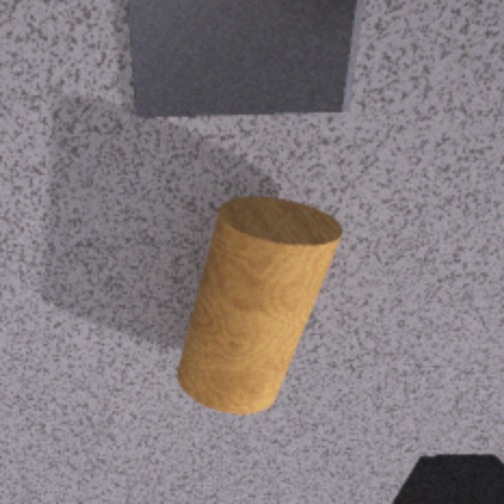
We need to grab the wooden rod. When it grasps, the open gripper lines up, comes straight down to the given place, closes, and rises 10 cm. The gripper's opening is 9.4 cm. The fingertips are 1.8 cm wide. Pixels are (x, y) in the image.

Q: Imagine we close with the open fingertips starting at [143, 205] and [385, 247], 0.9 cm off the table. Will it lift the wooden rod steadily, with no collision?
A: Yes.
